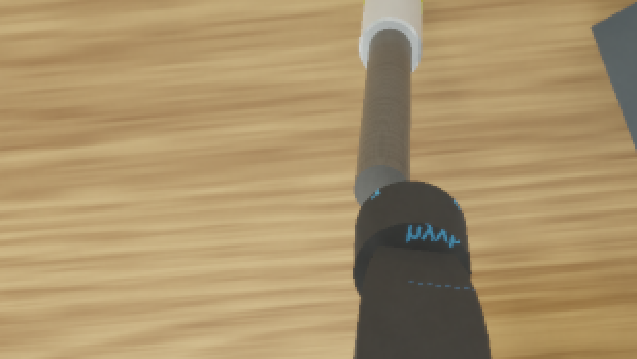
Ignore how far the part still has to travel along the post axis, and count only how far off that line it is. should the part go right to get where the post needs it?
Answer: no
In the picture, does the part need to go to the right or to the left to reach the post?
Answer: It needs to go to the left.
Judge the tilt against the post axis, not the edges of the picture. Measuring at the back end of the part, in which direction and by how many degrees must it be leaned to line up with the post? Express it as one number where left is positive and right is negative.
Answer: +2°
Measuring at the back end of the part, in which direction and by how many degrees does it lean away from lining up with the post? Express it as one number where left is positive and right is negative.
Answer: -2°
